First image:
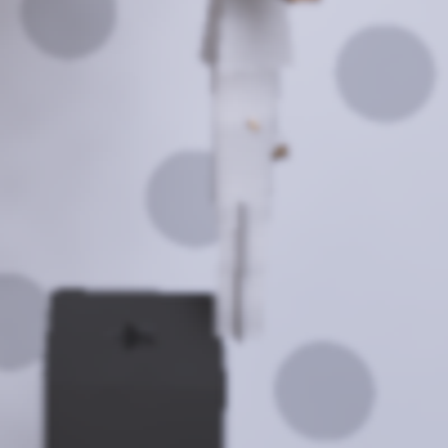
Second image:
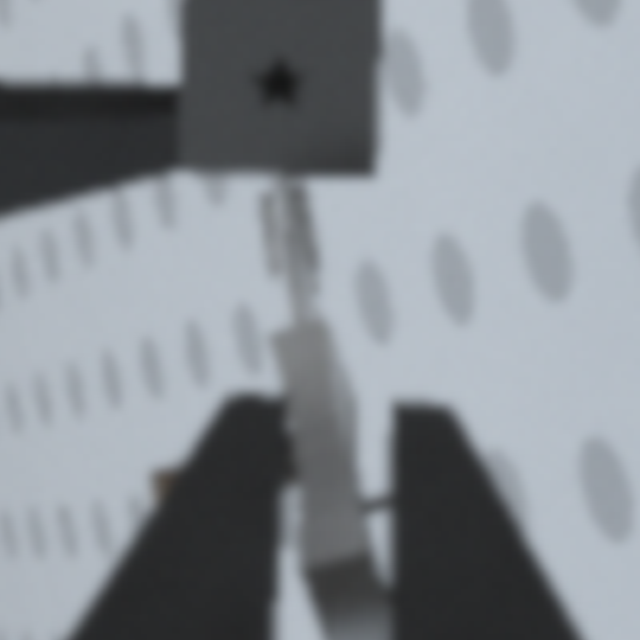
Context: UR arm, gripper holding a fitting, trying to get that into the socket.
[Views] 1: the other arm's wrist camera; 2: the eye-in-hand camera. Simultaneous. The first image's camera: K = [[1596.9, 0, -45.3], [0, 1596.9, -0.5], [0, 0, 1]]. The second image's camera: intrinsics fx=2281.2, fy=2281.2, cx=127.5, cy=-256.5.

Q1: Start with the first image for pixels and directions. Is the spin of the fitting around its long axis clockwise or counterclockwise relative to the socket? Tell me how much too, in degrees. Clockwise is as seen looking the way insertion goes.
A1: Unclear from this view: somewhere between 14° counterclockwise and 43° counterclockwise. I'd look again from closer, or from another side.
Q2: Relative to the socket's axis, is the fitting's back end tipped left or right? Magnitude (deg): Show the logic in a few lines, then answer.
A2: Tip at (239, 333)
30 mm back along its center line: (247, 25)
If it were straight, that would be at (250, 34)
The difference has a component of 2.5 px left
At about 11.66 px/mm, that's 2.5 / 11.66 = 0.2 mm
Its back end leans asin(0.2 / 30) = 0° that way
Final answer: 0°
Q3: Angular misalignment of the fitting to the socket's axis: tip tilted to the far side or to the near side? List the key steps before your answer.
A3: If it were straight, the fitting would be seen about 57° from end-on
It's seen about 62° from end-on
Its back end leans 62 - 57 = 5° to the far side, so its tip points to the near side
Final answer: near side
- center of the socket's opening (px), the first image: (134, 335)
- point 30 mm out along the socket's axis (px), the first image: (137, 38)
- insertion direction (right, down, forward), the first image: [0.03, 0.93, 0.36]
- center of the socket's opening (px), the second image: (280, 84)
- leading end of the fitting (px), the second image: (284, 195)
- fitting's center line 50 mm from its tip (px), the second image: (345, 571)
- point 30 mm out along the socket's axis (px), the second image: (275, 267)
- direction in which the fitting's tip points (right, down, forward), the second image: [-0.01, -0.27, 0.96]
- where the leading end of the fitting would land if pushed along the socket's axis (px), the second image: (284, 193)
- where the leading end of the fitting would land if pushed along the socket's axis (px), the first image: (239, 335)
